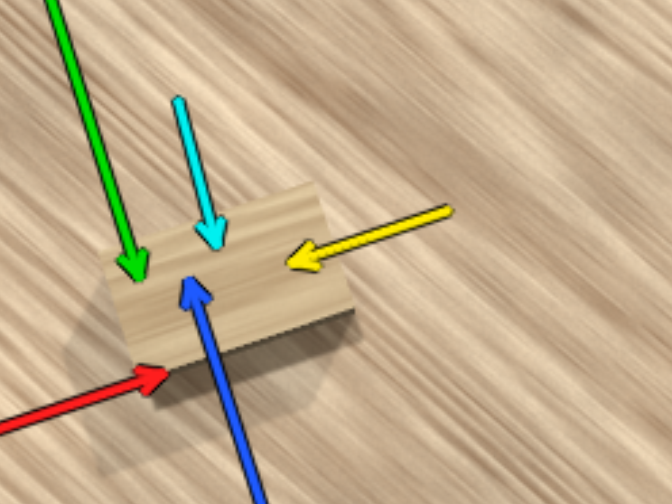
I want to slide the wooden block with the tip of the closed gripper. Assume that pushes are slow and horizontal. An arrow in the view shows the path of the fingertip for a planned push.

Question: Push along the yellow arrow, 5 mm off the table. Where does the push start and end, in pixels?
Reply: From (448, 210) to (292, 262)

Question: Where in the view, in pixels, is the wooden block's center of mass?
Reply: (229, 283)

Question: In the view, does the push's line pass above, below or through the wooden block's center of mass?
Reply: Through it

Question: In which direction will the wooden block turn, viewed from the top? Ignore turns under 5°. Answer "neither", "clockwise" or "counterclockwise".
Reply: neither
